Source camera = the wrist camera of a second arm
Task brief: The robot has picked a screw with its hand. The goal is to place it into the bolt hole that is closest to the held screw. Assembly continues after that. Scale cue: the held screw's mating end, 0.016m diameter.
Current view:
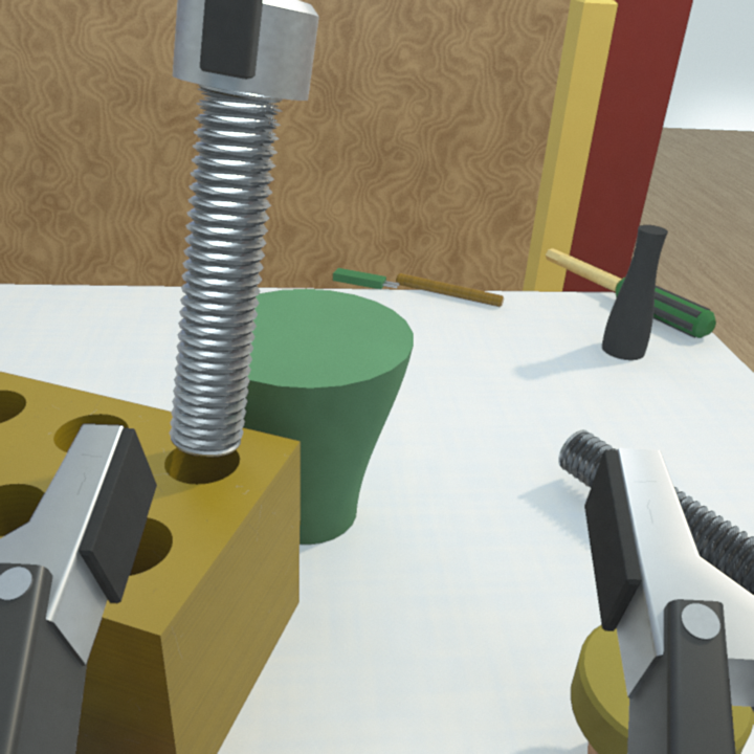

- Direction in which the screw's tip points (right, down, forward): [-0.17, 0.91, 0.38]

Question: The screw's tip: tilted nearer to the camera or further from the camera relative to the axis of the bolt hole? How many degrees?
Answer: 6 degrees nearer

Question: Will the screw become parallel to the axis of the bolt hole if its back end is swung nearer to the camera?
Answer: Yes
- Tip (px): (205, 440)
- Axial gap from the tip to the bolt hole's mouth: 5.9 mm
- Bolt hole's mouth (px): (202, 461)
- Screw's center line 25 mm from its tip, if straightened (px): (198, 341)
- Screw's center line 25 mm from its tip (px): (216, 336)

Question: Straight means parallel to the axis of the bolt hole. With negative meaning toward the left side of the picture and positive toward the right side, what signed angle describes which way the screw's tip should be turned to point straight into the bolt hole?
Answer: +9°

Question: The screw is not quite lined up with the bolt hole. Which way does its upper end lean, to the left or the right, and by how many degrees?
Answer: To the right, 9°
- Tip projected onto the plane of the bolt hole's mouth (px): (207, 461)
